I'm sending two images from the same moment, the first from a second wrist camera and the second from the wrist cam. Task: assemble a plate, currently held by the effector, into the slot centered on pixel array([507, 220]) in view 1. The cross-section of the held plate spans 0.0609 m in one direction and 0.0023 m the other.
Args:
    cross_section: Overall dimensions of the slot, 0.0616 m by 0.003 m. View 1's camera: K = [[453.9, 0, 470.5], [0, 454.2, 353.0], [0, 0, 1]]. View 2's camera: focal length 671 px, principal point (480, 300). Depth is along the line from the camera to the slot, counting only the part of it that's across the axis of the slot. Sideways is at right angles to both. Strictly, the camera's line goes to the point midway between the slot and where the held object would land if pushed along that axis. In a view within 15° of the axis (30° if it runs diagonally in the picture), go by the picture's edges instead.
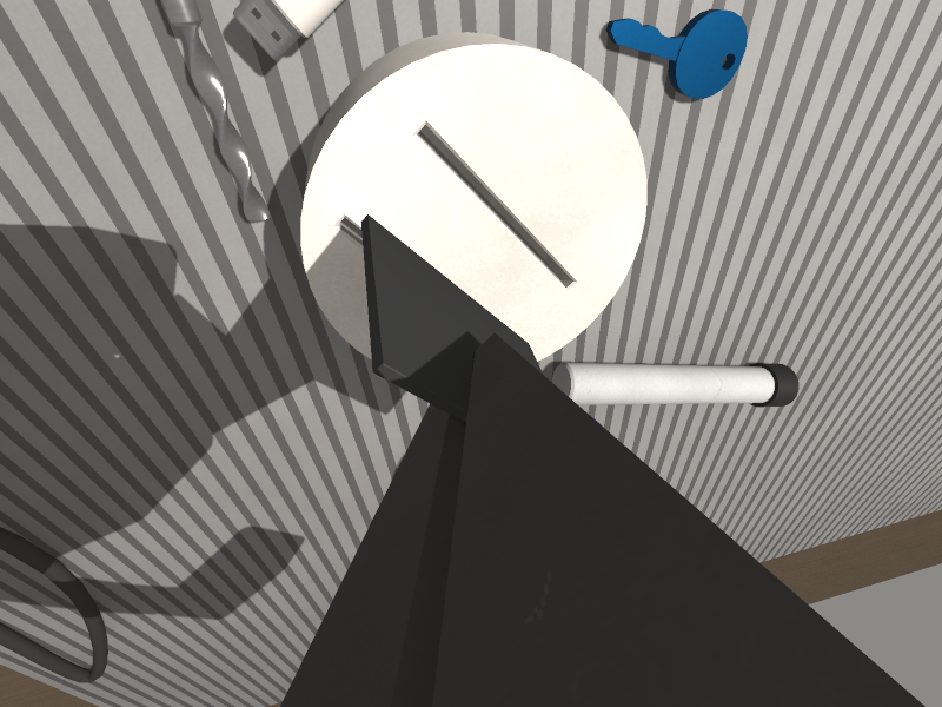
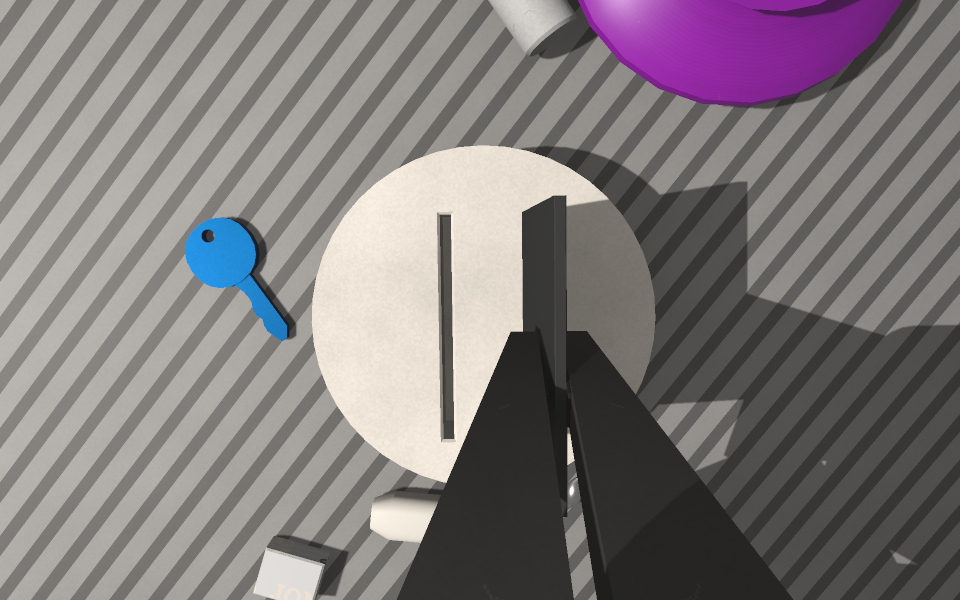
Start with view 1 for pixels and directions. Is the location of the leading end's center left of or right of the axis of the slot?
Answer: Left
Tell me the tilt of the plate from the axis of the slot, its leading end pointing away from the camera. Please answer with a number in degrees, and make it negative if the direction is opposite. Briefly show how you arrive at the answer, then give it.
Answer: Leading end at (457, 291)
20 mm back along its center line: (473, 340)
If it were straight, that would be at (475, 336)
The difference has a component of 2.5 px farther from the camera
At about 3.4 px/mm, that's 2.5 / 3.4 = 0.7 mm
Its tail end leans asin(0.7 / 20) = 2° that way, so its leading end points closer to the camera
Answer: -2
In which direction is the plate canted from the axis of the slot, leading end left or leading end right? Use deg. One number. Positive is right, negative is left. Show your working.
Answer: Leading end at (457, 291)
20 mm back along its center line: (473, 340)
If it were straight, that would be at (475, 336)
The difference has a component of 3.3 px left
At about 4.35 px/mm, that's 3.3 / 4.35 = 0.8 mm
Its tail end leans asin(0.8 / 20) = 2° that way, so its leading end points right
Answer: 2
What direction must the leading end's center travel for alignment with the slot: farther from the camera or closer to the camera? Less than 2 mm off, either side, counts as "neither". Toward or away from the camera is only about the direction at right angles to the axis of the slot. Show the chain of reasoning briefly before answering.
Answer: Leading end at (457, 291), slot at (507, 220)
Gap along the axis ≈ 7.9 mm
Pushed straight in, it lands at (451, 276)
Its miss has a component of 21.5 px farther from the camera
Scale that way ≈ 3.31 px/mm
Offset = 21.5 / 3.31 = 6.5 mm
Answer: Closer
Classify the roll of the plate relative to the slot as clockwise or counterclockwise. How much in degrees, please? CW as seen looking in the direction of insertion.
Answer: 0°
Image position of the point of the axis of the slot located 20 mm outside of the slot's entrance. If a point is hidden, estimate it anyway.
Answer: (532, 255)
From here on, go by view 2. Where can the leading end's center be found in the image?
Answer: (527, 330)
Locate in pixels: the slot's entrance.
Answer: (447, 328)
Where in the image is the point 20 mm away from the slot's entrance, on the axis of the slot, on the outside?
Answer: (444, 339)
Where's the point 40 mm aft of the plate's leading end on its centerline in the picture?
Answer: (553, 352)
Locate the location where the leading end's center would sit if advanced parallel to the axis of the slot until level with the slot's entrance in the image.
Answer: (524, 326)
